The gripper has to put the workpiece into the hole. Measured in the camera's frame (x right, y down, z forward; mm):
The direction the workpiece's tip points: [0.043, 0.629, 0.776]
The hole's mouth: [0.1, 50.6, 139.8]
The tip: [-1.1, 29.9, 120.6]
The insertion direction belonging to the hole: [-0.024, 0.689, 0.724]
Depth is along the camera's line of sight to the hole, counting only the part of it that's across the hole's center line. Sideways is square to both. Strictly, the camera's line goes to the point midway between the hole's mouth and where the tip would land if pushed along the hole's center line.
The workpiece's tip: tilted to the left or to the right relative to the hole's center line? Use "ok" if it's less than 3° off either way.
Right

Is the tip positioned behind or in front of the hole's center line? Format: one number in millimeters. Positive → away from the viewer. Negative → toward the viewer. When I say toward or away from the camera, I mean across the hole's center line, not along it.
1.7

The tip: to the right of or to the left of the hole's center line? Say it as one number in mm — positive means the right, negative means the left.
-1.9

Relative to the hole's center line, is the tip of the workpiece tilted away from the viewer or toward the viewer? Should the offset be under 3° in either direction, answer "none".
Away
